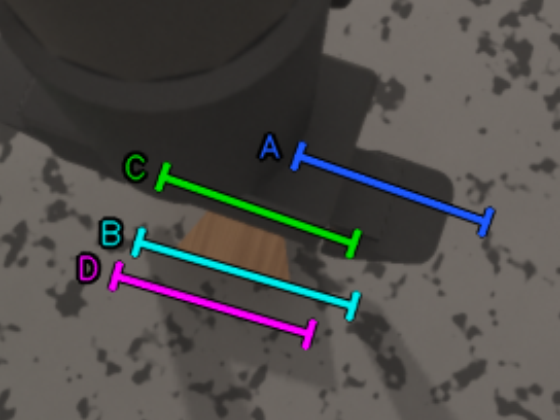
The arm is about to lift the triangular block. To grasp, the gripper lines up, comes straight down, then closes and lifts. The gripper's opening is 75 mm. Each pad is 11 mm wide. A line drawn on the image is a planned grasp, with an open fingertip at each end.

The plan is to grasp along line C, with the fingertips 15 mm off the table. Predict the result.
It's held firmly, and lifts cleanly.
